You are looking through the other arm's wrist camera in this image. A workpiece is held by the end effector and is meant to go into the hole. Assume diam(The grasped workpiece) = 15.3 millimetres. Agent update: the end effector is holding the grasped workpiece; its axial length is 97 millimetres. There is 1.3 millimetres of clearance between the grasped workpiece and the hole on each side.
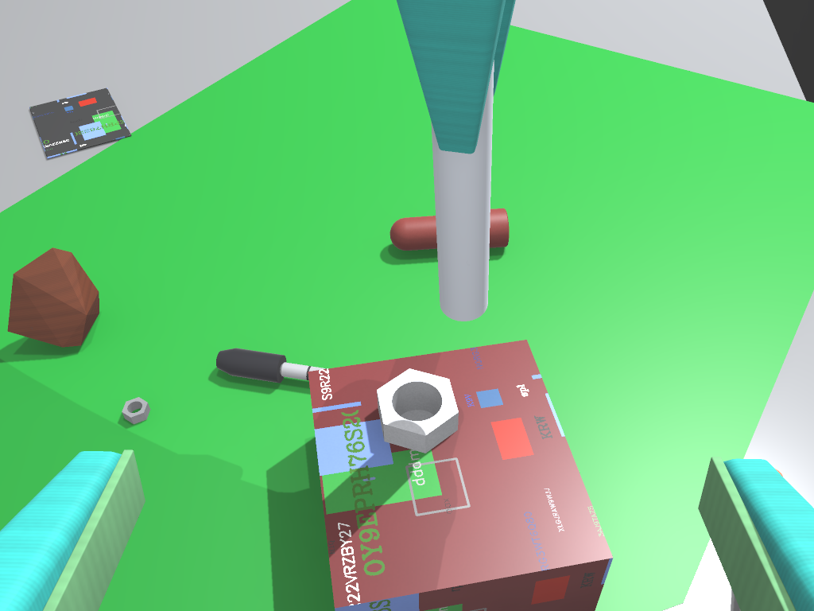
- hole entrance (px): (417, 400)
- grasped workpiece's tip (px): (463, 302)
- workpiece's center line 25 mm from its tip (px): (463, 247)
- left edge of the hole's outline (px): (392, 400)
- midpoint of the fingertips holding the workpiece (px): (468, 121)
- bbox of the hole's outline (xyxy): [392, 381, 442, 421]
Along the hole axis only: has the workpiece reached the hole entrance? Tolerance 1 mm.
no
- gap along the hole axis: 43.4 mm
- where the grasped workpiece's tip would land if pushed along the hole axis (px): (460, 389)
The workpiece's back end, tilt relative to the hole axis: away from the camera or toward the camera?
toward
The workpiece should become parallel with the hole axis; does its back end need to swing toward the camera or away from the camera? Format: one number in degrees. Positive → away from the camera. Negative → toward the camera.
+5
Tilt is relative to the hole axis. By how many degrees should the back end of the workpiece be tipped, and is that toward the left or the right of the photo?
2°, toward the right.
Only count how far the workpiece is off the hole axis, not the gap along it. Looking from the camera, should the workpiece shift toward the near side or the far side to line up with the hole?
Near side
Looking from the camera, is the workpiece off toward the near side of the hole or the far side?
Far side
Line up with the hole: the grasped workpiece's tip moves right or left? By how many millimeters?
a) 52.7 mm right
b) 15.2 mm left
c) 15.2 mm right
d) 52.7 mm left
b
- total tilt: 6 degrees
